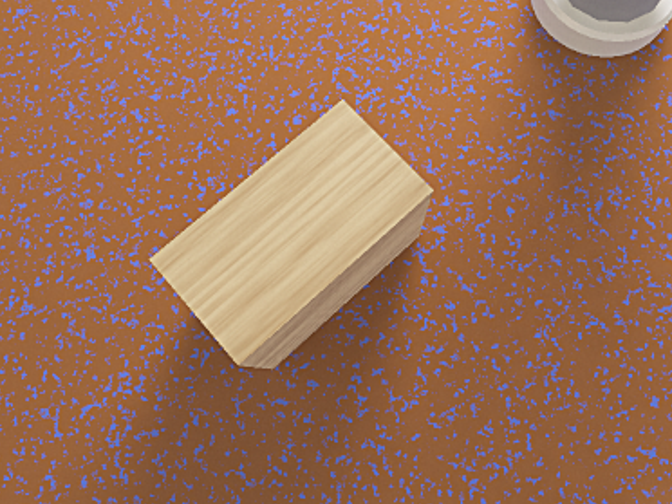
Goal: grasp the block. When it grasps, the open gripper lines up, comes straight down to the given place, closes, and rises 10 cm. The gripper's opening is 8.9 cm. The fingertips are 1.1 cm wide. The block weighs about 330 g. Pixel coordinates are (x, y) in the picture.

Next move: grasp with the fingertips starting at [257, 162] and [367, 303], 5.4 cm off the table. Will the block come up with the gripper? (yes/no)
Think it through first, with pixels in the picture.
Way in: clear.
The fingers overlap it by 2.8 cm from their tips.
Width at the pads: 6.0 cm
Once gripped, the pads press on it about 5° from head-on.
Weight: about 330 g
Center of mass: [304, 245], 0.6 cm horizontally from the middle of where it's gripped
The pads can hold that.
Answer: yes
